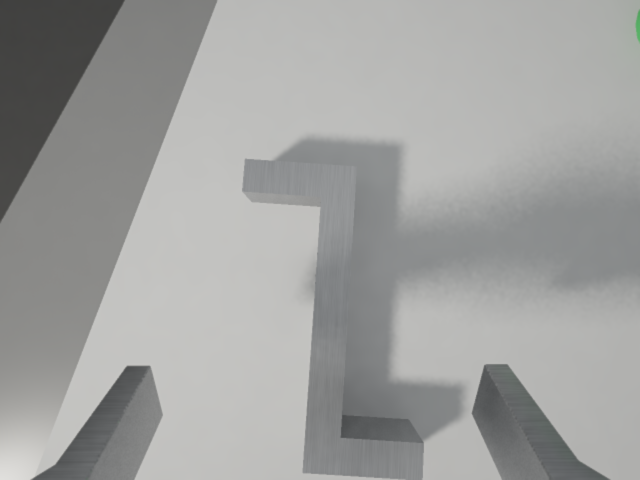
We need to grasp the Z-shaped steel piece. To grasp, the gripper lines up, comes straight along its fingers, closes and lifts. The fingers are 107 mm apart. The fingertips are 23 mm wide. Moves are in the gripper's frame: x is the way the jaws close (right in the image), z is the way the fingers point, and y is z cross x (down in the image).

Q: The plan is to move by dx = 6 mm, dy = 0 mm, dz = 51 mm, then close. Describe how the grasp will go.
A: It's held firmly, and lifts cleanly.

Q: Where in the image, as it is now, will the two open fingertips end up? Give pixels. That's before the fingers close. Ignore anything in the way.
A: (214, 302) and (445, 302)

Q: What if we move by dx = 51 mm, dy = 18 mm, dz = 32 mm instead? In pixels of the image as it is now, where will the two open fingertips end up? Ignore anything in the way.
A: (310, 362) and (554, 361)

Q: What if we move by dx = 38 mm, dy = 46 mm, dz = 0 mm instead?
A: (277, 477) and (551, 474)
